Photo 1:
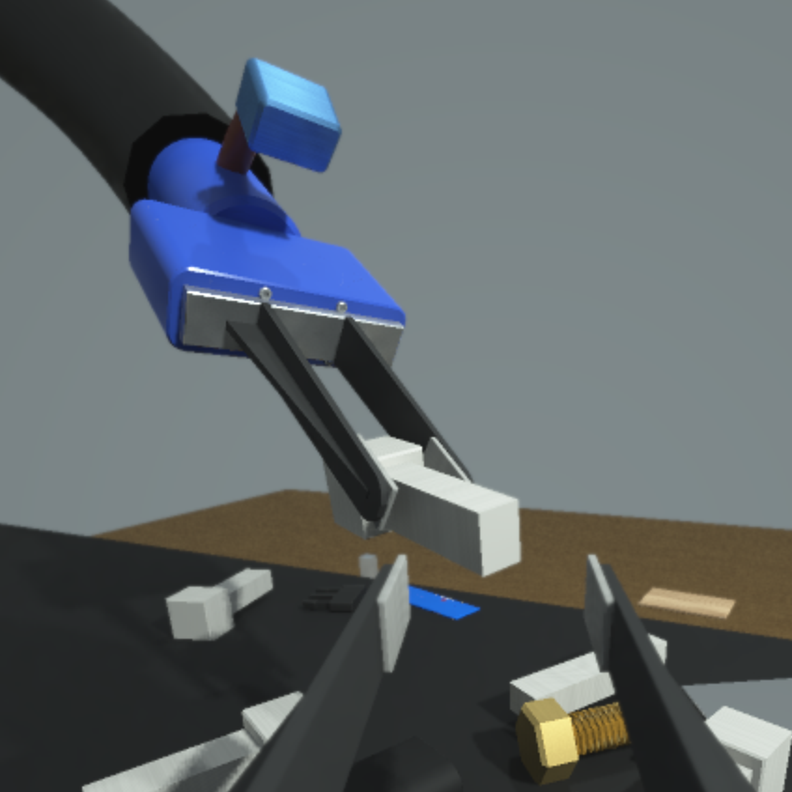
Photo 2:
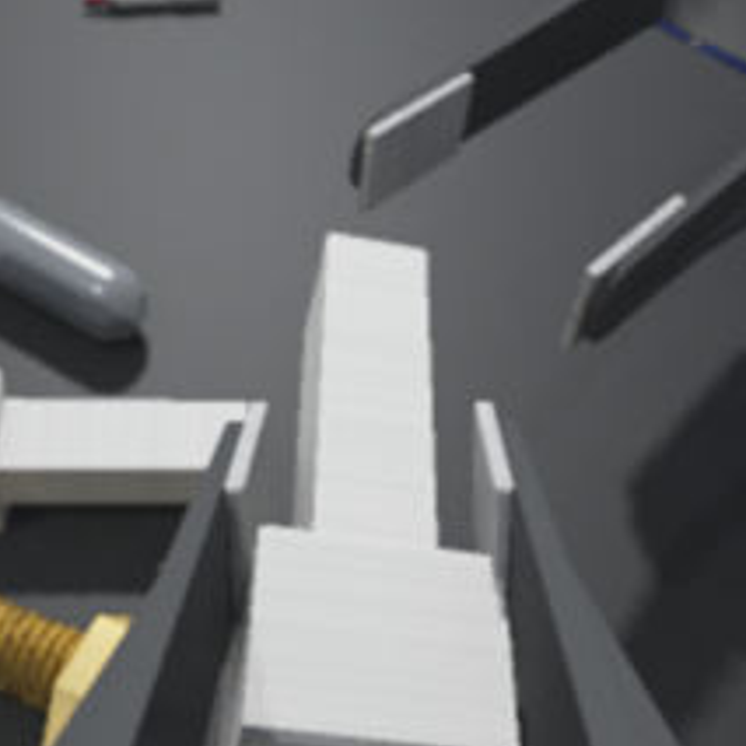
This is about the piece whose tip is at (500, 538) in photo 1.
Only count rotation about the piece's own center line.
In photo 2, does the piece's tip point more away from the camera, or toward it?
away
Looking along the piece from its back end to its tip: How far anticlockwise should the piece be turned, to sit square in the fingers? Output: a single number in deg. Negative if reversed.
13
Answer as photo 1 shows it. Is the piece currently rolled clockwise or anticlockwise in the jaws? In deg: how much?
anticlockwise, 13°
